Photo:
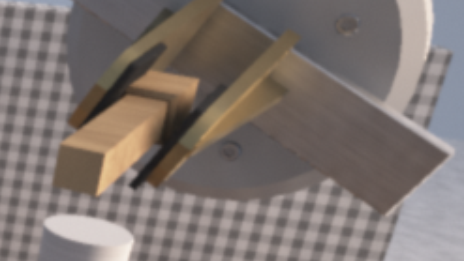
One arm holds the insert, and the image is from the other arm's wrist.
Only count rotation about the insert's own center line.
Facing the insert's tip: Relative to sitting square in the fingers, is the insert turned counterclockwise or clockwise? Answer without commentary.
counterclockwise
